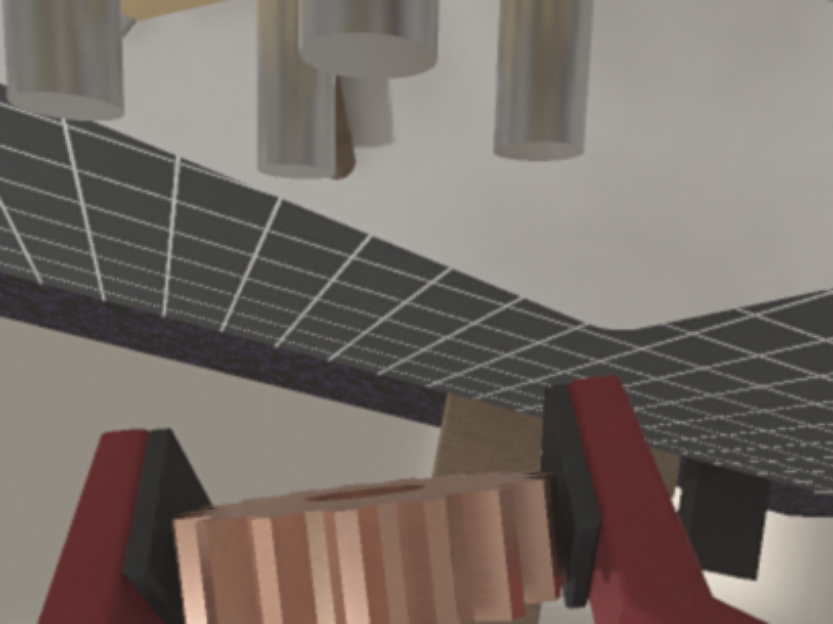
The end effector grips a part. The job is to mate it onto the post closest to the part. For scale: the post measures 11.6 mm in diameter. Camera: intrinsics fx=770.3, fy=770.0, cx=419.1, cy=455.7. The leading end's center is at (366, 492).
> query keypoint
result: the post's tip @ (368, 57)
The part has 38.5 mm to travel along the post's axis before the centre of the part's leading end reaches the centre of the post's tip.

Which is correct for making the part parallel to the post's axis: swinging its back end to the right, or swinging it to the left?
left
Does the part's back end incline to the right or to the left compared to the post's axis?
right
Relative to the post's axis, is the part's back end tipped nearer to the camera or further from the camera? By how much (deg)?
9.1° nearer
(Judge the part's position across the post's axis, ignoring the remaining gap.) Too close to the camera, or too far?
Too far.
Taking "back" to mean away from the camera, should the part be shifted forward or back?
forward
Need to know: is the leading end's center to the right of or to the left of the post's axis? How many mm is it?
0.5 mm right
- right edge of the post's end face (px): (437, 61)
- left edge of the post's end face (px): (299, 54)
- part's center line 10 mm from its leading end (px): (377, 593)
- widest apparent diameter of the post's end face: 138 px
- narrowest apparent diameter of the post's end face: 46 px
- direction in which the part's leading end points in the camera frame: [-0.11, -0.99, -0.03]
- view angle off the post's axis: 72.8°
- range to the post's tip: 7.3 cm
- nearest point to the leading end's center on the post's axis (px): (360, 501)
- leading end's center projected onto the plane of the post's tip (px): (374, 72)
